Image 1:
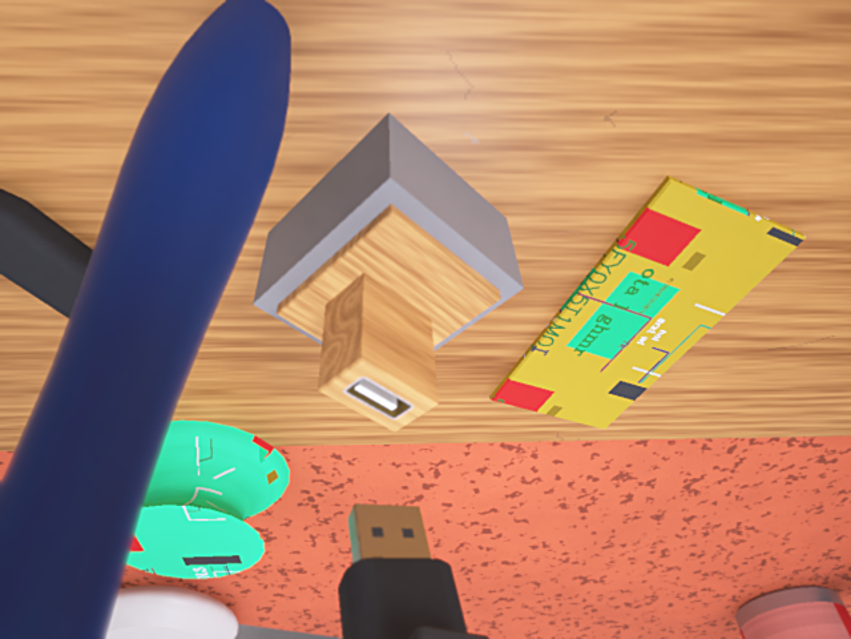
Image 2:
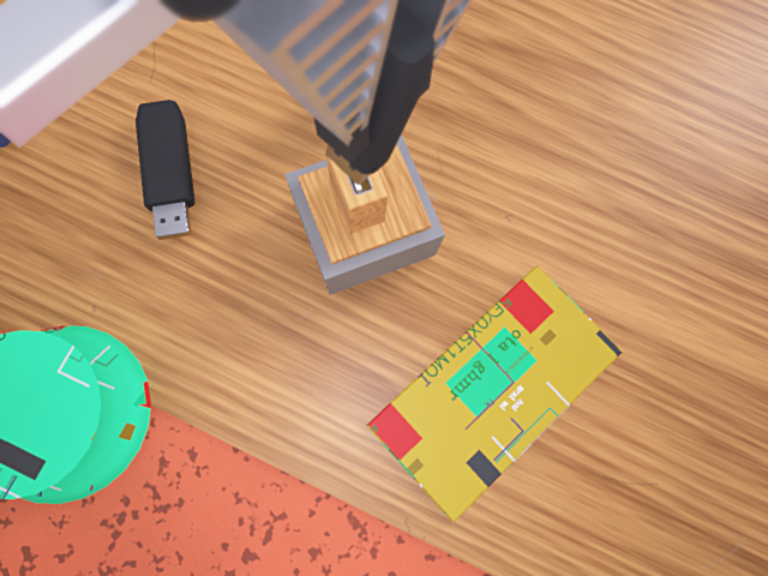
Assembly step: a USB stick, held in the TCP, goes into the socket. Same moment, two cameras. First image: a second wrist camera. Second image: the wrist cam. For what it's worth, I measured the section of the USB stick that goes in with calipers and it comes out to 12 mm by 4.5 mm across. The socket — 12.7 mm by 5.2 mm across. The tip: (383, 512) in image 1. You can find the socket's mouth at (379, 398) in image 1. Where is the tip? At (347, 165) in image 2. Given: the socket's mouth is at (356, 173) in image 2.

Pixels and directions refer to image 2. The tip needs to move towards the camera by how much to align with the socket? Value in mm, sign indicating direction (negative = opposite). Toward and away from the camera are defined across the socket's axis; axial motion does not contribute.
-6.2
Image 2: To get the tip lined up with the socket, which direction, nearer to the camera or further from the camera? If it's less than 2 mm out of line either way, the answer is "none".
further
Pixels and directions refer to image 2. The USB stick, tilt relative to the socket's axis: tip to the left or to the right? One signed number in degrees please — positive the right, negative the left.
-10
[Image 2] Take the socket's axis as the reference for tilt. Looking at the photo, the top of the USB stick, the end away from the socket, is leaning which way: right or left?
right
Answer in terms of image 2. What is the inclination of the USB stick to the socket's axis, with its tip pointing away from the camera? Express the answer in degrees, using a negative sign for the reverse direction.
-2
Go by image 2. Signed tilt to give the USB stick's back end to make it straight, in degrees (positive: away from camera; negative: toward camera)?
-2°
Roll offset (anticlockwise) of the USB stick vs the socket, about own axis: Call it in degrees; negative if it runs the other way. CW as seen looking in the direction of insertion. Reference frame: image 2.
25
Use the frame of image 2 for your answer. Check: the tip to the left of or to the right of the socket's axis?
left
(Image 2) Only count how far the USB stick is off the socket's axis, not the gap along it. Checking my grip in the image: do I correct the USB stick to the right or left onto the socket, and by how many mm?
Right, 2.5 mm
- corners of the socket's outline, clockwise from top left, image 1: (344, 391), (363, 377), (412, 406), (394, 418)
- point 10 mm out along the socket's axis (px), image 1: (379, 443)
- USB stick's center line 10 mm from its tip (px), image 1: (392, 564)
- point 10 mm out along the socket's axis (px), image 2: (356, 158)
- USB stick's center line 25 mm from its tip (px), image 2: (364, 113)
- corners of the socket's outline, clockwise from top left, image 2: (340, 157), (357, 151), (372, 189), (356, 194)
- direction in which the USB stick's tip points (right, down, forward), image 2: [-0.21, 0.24, 0.95]
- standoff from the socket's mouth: 19.6 mm
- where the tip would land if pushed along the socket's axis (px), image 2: (348, 193)
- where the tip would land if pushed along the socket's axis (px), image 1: (383, 420)
